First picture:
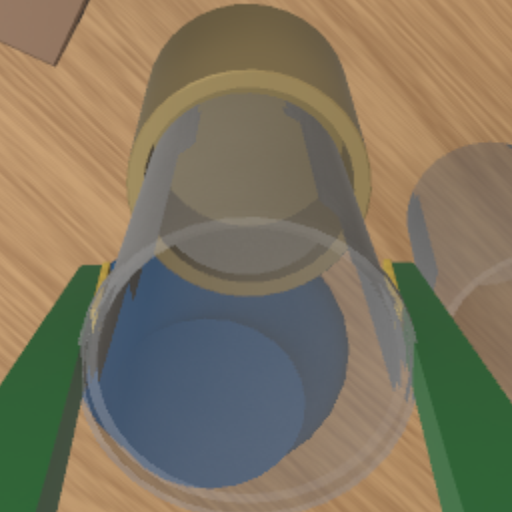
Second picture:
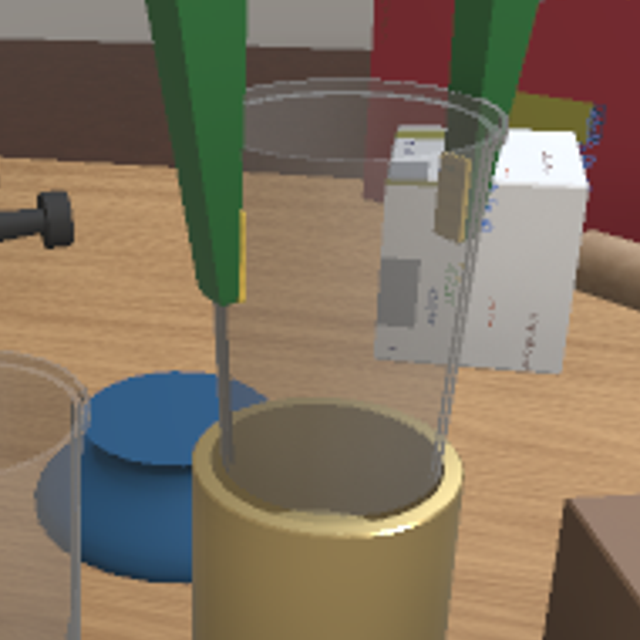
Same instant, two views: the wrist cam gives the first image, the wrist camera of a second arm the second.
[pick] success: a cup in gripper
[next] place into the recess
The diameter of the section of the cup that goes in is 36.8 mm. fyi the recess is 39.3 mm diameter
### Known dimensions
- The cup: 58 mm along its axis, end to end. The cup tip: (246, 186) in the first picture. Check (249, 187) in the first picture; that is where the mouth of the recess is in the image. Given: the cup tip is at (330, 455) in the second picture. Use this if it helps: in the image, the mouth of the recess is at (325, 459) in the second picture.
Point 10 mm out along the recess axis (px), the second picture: (328, 407)
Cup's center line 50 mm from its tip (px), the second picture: (345, 170)
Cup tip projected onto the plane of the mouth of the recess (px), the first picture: (246, 185)
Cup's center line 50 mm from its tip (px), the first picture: (247, 338)
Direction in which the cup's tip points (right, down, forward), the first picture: [0.00, -0.26, 0.96]
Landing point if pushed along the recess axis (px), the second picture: (329, 459)
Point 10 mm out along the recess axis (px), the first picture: (249, 211)
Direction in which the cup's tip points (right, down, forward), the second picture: [0.03, 0.89, 0.45]
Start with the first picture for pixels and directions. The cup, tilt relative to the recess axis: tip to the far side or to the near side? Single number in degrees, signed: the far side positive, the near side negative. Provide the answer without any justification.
0
